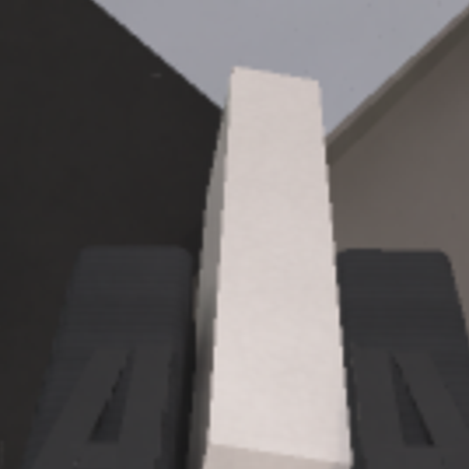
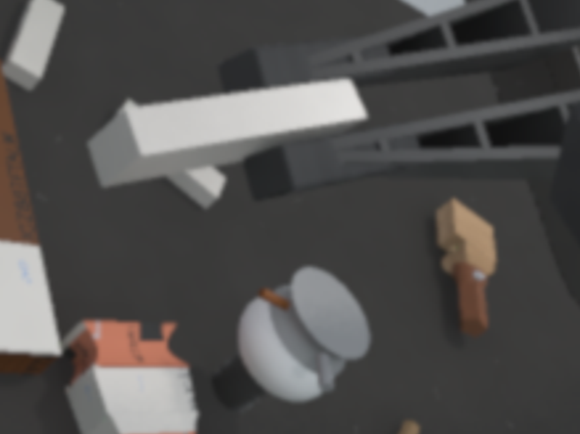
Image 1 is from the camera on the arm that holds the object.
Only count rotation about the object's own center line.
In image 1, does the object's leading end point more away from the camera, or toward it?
Away
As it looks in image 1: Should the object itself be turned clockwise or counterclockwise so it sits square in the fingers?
Counterclockwise
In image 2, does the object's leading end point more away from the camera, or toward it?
Toward
